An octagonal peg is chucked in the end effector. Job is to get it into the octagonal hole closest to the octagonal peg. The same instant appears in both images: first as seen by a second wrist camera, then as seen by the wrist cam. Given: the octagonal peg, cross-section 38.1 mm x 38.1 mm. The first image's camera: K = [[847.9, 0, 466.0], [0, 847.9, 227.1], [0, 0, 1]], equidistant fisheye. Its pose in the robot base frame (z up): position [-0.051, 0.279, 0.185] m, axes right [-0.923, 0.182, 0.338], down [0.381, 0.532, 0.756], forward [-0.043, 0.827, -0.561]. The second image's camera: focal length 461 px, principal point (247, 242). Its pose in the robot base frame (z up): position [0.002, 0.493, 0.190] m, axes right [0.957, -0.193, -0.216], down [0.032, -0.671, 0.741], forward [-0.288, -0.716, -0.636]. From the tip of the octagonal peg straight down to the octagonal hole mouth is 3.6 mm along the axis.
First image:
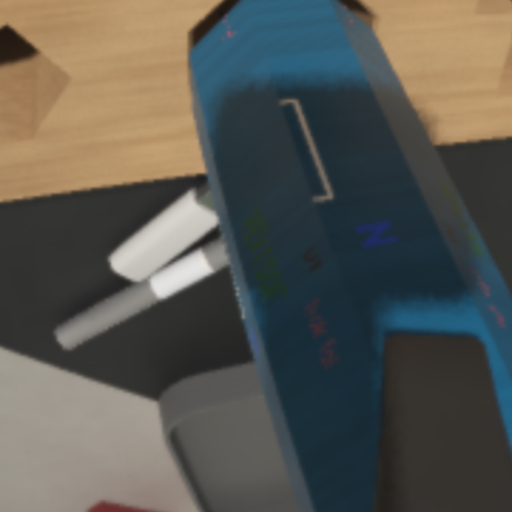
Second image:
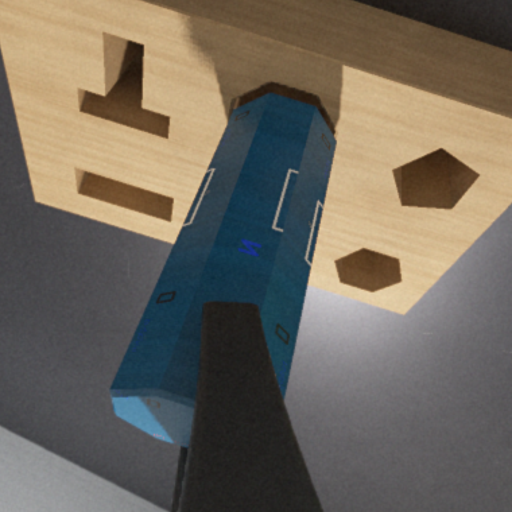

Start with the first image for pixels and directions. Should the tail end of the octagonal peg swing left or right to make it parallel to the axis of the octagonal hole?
left
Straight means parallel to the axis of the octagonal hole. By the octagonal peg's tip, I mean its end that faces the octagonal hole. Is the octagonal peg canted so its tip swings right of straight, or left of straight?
Left
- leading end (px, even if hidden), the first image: (280, 67)
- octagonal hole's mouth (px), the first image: (283, 54)
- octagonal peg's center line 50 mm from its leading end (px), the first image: (346, 246)
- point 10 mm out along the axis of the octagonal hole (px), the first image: (292, 85)
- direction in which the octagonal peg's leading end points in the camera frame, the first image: [-0.37, -0.72, 0.59]
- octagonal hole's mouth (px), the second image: (279, 134)
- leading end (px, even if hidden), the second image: (280, 140)
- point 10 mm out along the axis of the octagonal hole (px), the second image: (274, 150)
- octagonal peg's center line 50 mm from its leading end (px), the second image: (247, 244)
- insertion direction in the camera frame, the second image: [0.22, -0.74, 0.64]
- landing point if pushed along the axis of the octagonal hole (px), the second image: (282, 134)
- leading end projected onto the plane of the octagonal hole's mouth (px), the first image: (277, 57)
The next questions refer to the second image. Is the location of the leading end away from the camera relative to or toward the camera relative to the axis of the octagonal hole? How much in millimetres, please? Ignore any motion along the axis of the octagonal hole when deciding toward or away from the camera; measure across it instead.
toward, 0.4 mm
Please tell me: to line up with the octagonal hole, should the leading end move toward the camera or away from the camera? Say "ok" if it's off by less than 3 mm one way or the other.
ok
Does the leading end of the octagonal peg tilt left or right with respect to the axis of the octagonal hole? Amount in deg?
right, 1°
